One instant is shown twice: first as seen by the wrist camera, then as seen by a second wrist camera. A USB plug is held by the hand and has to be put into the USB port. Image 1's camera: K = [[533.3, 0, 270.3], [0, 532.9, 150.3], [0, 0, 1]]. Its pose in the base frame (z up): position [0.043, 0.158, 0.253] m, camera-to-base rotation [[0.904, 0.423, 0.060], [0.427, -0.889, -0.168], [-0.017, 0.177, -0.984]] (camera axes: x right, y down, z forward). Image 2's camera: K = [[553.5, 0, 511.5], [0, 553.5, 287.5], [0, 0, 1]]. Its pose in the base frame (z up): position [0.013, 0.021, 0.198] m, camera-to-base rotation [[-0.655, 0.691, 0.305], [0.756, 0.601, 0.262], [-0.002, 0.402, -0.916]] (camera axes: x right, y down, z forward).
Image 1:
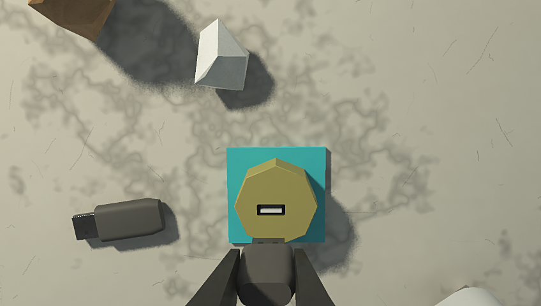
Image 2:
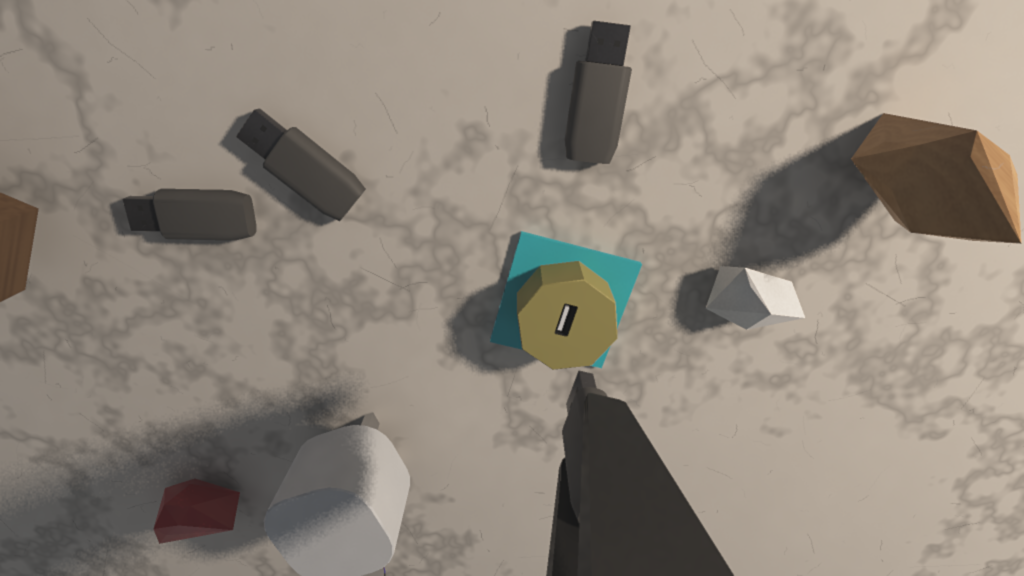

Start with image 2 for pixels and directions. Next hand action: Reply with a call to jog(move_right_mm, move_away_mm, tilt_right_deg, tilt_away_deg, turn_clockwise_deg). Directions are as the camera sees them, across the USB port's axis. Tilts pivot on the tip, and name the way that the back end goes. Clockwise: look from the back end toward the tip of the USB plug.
jog(-0.1, 0.2, 0, 0, 0)

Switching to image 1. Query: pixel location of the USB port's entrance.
(271, 209)

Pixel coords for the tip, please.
(268, 243)

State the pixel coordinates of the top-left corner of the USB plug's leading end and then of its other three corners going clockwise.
(252, 237), (284, 237), (284, 249), (252, 249)

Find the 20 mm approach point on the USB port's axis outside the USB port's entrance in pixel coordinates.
(270, 223)

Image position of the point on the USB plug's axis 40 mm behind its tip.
(265, 290)

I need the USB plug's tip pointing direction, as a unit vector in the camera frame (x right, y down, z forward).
[0.02, -0.18, 0.98]

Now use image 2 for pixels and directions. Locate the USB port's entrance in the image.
(566, 320)

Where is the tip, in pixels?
(579, 388)

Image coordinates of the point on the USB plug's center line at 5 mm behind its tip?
(581, 399)

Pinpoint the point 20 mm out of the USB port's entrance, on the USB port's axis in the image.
(571, 348)

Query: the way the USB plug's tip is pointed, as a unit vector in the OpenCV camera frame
[0.00, -0.40, 0.92]

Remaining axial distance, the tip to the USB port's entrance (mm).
43.4 mm

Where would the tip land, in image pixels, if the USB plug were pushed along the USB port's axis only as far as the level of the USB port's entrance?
(566, 319)

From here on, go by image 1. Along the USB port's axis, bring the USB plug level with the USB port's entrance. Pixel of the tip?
(270, 209)
